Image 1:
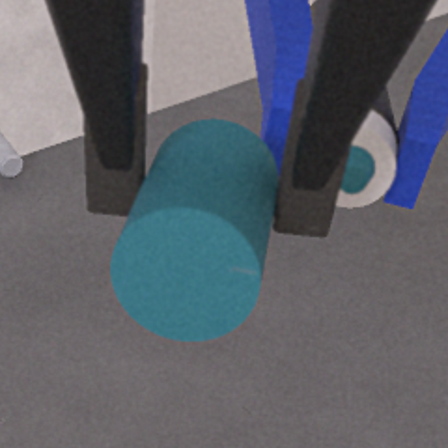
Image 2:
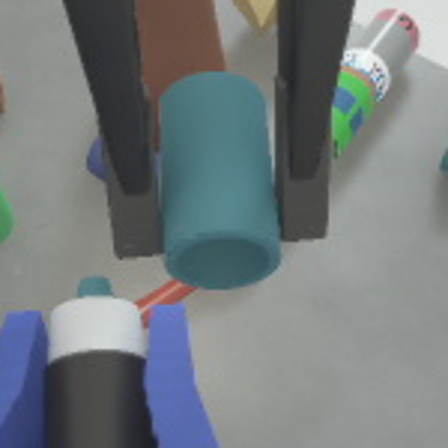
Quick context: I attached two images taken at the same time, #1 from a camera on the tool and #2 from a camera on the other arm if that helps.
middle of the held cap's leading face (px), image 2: (222, 262)
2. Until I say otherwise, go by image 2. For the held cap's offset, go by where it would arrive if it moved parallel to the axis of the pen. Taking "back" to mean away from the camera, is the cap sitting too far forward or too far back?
too far back
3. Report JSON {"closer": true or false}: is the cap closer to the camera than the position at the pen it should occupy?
{"closer": false}
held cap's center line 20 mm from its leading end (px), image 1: (198, 232)
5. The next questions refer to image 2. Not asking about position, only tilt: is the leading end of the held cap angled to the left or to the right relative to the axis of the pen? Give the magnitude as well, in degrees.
2° left
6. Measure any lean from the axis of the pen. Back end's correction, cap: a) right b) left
b
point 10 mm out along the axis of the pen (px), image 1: (354, 204)
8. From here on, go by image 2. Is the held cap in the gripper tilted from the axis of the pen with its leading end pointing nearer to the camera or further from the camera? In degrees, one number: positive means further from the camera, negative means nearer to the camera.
-3
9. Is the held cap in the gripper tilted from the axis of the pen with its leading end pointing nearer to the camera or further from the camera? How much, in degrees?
3° nearer
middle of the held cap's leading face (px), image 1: (214, 177)
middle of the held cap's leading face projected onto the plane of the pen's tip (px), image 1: (216, 172)
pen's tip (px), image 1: (352, 180)
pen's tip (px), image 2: (94, 281)
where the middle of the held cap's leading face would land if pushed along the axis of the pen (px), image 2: (224, 276)
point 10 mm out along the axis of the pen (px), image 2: (92, 229)
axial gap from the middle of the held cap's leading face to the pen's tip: 3 mm
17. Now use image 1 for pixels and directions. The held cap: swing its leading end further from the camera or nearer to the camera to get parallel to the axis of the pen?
further
